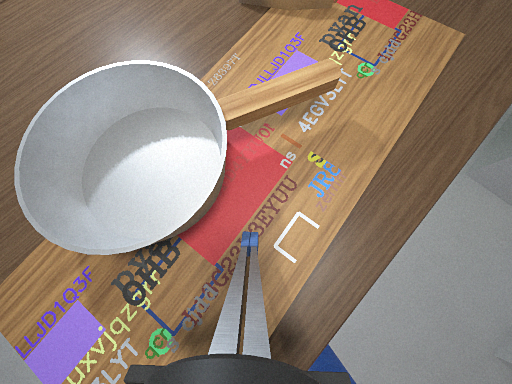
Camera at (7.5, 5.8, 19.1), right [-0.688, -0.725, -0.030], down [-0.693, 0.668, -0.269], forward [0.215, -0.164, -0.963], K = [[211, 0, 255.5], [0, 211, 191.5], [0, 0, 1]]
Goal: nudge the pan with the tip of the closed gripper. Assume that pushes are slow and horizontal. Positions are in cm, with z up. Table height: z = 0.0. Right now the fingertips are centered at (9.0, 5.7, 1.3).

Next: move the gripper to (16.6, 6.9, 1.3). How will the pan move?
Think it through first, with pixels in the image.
The push goes from (250, 237) to (183, 183).
In the image, it goes mostly left.
The center of mass is at (151, 159).
The push's line passes through the center of mass.
Pushing left, through the center of mass, slides it with almost no turn.
Answer: It slides along with almost no turn.

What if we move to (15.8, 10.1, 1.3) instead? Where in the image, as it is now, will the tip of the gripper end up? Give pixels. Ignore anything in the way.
(159, 214)

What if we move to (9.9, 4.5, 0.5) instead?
(254, 220)

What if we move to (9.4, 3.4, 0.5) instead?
(267, 215)

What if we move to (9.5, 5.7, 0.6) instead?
(247, 233)
